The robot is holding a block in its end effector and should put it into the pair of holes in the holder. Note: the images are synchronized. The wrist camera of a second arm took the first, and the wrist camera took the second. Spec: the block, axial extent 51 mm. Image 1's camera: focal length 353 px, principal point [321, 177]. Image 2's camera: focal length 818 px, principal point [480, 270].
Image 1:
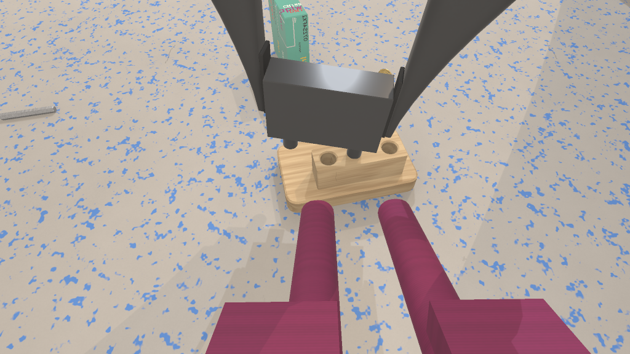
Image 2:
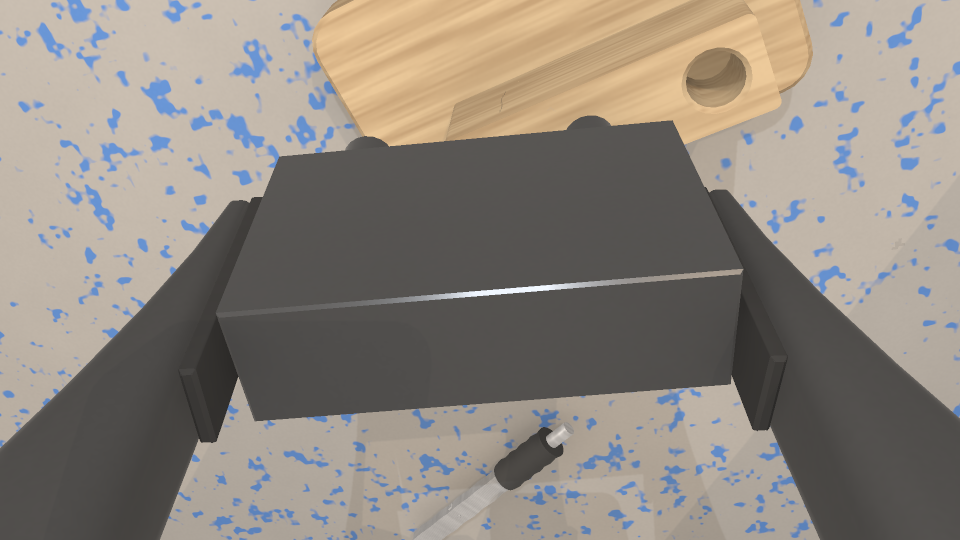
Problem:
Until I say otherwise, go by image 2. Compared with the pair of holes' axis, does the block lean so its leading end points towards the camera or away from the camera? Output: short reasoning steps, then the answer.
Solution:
Leading end at [478, 147]
50 mm back along its center line: [482, 344]
If it were straight, that would be at [447, 332]
The difference has a component of 12.3 px away from the camera
At about 6.88 px/mm, that's 12.3 / 6.88 = 1.8 mm
Its back end leans asin(1.8 / 50) = 2° that way, so its leading end points towards the camera
=> Towards
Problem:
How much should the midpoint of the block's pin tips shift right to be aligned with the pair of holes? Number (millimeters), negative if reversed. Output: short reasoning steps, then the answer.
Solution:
Leading end at [478, 147], pair of holes at [607, 125]
Gap along the axis ≈ 1.9 mm
Pushed straight in, it lands at [479, 142]
Its miss has a component of 128.0 px left
Scale that way ≈ 6.06 px/mm
Offset = 128.0 / 6.06 = 21.1 mm
=> 21.1
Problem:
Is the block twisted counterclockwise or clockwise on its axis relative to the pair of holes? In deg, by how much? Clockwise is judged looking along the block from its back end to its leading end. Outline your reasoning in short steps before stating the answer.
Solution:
Across its leading end, its midline runs from [345, 159] to [613, 135]
Matched to the pair of holes, that would run from [362, 199] to [604, 91]
So it's rolled about 21° clockwise
=> 21° clockwise
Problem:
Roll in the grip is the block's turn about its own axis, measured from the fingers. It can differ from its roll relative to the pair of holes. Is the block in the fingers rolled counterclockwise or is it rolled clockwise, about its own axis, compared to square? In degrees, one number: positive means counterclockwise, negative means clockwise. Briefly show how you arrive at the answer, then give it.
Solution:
Across its leading end, its midline runs from [345, 159] to [613, 135]
Square in the fingers, that would run from [343, 150] to [612, 144]
So it's rolled about 4° counterclockwise
=> 4
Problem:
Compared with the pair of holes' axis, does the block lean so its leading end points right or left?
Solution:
Left
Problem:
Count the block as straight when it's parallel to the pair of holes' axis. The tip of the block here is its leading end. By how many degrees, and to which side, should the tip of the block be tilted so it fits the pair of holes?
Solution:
5° to the right
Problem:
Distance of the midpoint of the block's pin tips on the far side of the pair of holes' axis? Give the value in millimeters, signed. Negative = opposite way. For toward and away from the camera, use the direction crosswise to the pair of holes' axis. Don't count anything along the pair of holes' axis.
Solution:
3.1
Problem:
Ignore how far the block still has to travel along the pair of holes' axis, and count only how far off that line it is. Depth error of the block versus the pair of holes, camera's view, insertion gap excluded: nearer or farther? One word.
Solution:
farther
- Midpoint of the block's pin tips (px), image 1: [322, 148]
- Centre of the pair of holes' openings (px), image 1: [359, 152]
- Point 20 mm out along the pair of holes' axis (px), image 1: [362, 127]
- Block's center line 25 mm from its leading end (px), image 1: [325, 118]
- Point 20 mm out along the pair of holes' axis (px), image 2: [615, 182]
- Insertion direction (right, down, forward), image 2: [0.07, -0.55, 0.83]
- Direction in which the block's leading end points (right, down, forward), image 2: [-0.01, -0.58, 0.82]
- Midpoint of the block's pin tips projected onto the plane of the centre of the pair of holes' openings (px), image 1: [322, 151]
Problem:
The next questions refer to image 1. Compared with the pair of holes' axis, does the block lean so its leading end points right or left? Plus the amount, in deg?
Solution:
4° left
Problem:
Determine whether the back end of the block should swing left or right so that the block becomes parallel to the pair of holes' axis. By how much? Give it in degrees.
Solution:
4° left
